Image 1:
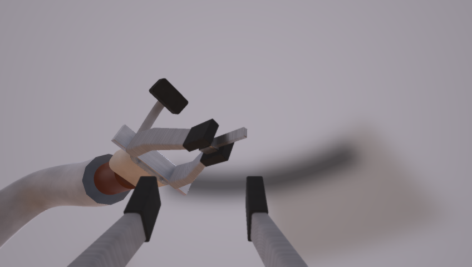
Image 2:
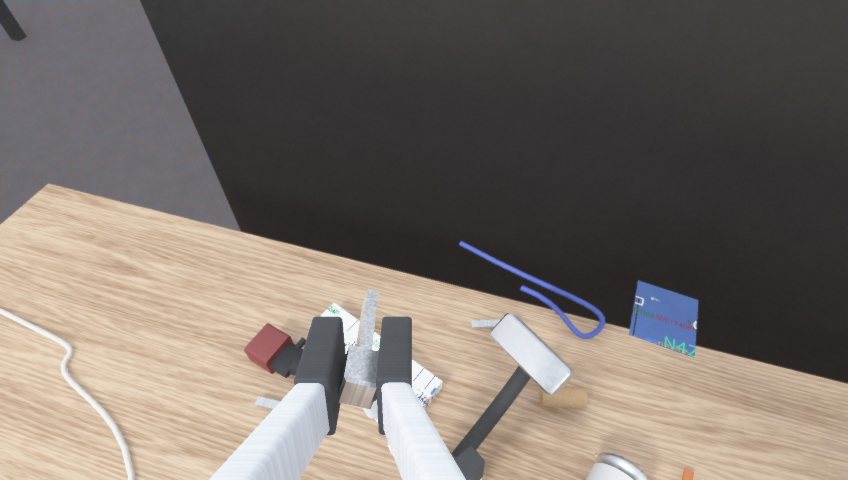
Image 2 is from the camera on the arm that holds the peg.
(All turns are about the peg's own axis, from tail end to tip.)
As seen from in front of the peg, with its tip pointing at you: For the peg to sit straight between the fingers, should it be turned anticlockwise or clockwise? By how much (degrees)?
Clockwise, 18.1°
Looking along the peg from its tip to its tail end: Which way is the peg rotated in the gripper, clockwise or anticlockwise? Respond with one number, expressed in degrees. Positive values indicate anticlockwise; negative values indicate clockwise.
18.1
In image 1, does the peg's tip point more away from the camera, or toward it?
Toward
